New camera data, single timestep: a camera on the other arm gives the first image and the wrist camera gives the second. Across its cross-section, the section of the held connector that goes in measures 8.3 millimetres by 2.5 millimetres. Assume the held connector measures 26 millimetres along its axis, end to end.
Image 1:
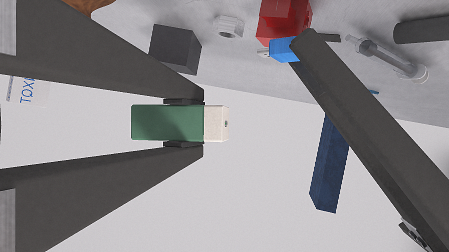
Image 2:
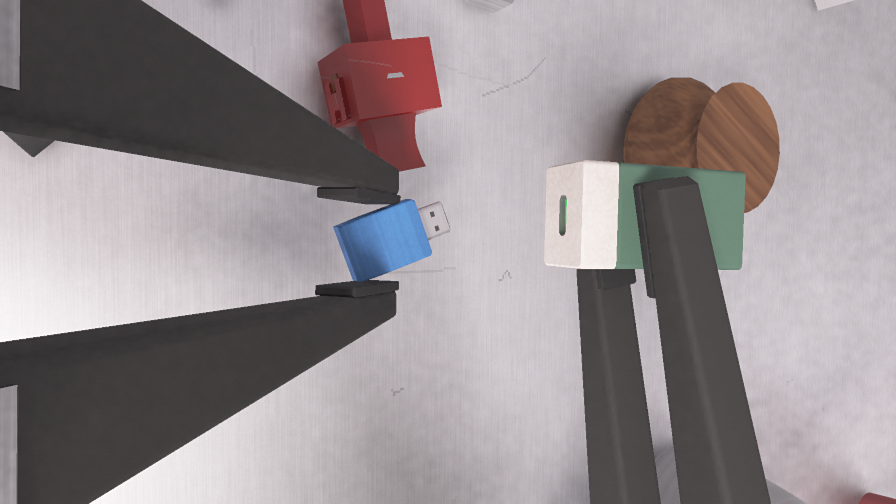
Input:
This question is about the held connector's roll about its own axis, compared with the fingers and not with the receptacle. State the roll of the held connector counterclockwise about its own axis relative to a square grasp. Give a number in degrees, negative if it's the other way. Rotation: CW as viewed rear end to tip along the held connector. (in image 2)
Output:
-3
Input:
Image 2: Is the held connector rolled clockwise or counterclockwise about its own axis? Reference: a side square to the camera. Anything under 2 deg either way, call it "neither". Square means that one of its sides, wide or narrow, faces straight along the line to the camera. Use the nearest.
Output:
clockwise
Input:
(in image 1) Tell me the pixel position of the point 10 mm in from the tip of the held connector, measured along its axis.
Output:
(281, 51)
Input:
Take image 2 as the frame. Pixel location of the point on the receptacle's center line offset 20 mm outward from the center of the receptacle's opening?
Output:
(474, 211)
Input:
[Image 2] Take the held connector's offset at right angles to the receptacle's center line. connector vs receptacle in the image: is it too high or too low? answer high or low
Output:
low
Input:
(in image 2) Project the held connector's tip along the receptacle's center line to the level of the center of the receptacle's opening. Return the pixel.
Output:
(500, 218)
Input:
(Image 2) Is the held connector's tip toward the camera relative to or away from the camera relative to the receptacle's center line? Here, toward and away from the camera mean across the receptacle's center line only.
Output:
away
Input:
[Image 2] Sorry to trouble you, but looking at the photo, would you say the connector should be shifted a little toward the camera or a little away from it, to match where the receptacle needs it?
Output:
toward
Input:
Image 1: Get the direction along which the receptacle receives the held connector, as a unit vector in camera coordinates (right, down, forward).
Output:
[-0.99, -0.02, 0.14]
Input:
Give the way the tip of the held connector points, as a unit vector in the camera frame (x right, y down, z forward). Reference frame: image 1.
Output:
[-0.86, -0.01, 0.50]
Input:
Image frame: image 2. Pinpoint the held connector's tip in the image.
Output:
(445, 216)
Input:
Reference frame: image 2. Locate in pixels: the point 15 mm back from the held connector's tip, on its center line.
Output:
(389, 237)
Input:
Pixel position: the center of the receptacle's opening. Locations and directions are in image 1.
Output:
(226, 123)
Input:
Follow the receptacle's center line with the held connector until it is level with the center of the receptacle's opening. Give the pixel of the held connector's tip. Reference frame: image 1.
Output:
(227, 54)
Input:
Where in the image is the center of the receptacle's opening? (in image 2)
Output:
(562, 215)
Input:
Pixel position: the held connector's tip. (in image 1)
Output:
(260, 53)
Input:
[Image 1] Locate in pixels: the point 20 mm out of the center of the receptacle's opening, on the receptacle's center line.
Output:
(270, 124)
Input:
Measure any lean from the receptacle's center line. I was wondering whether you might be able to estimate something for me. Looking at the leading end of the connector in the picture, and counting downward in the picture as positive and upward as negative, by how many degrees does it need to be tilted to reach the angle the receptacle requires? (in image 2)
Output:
+22°
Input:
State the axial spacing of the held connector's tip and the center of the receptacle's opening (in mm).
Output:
15.0
